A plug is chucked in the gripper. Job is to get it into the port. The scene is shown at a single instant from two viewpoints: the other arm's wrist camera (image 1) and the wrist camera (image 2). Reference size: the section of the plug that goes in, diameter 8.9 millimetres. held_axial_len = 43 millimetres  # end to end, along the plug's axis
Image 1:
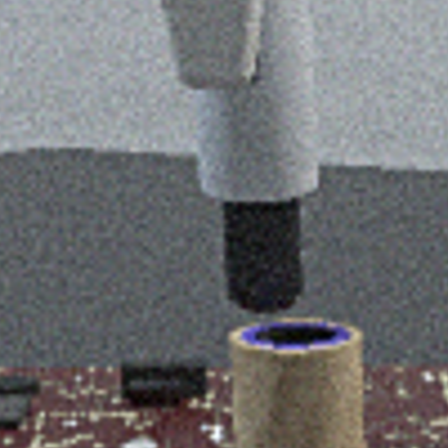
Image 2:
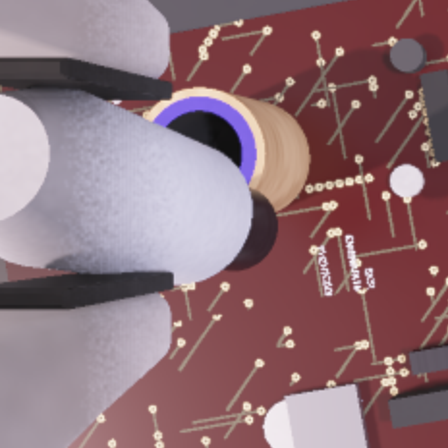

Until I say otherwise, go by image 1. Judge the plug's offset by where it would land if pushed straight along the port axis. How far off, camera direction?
9 mm too far from the camera.
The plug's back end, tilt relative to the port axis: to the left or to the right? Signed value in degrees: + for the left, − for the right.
1.3
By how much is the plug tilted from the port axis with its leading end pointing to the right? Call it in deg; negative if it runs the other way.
1.3
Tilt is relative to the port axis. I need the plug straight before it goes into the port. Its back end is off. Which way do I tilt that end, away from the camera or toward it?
Away from the camera.
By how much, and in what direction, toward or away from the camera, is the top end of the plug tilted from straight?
7.8° toward the camera
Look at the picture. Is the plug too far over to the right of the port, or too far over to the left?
left
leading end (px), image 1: [266, 303]
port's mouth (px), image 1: [295, 335]
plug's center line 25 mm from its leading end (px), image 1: [254, 88]
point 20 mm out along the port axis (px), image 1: [289, 151]
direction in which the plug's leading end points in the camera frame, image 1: [0.07, 0.98, 0.17]
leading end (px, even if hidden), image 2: [240, 229]
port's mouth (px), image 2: [199, 154]
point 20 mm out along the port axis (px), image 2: [103, 144]
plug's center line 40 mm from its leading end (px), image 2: [12, 166]
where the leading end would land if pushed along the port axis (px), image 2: [246, 229]
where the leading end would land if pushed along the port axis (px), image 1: [266, 317]
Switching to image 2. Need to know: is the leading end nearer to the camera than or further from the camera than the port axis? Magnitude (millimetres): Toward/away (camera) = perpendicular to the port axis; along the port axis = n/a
nearer, 5 mm
